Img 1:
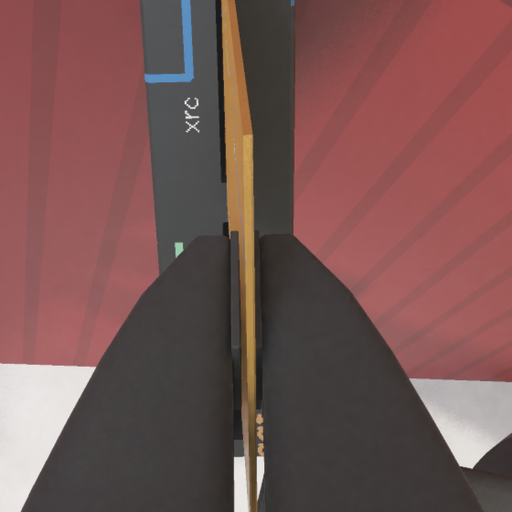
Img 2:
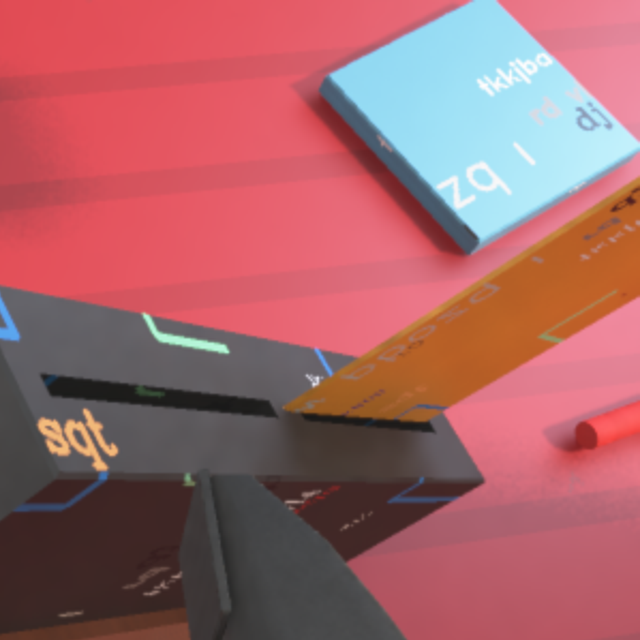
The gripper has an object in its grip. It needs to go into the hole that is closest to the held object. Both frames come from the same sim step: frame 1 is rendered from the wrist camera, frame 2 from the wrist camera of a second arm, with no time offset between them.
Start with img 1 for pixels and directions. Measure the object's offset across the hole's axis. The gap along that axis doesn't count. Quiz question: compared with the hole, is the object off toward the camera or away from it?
Away from it
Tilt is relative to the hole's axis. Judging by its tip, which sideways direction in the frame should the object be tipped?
Right
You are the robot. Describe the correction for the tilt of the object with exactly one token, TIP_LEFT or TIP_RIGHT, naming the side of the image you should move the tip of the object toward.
TIP_RIGHT
